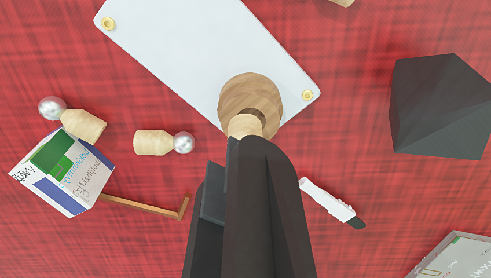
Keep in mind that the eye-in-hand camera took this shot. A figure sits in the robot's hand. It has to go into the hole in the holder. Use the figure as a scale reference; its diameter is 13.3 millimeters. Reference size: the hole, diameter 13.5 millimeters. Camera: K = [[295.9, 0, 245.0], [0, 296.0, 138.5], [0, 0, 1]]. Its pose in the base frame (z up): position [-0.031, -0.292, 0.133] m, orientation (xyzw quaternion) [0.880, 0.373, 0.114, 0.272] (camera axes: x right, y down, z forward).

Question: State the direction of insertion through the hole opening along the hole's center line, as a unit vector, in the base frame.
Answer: [0.00, 0.00, -1.00]
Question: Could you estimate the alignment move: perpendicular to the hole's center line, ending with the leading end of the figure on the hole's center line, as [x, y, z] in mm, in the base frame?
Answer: [3.9, -0.8, 0.0]
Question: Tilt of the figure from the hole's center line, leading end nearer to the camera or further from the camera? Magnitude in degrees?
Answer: Nearer, 6°
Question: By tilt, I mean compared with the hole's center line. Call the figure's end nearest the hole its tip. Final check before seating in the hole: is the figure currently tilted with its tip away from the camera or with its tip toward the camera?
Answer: It is tilted with its tip 6° toward the camera.
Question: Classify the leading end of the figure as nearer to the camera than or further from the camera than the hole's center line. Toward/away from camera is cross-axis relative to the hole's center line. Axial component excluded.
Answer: Nearer
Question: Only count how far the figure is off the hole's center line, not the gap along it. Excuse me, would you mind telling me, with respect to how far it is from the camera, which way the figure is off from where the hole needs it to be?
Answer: Too near the camera
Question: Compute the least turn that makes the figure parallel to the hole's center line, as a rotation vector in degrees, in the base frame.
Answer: [-4, -5, 0]
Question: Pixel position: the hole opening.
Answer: [250, 121]
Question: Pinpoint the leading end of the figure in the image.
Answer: [245, 126]
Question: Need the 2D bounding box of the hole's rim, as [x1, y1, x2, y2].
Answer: [234, 107, 265, 134]
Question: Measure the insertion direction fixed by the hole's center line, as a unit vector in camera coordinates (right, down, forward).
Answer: [0.00, -0.56, 0.83]
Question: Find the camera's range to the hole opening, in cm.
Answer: 12.7 cm
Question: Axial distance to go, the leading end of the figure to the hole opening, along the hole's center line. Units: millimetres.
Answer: 9.0 mm
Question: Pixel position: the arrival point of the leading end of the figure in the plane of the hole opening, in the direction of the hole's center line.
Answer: [245, 114]
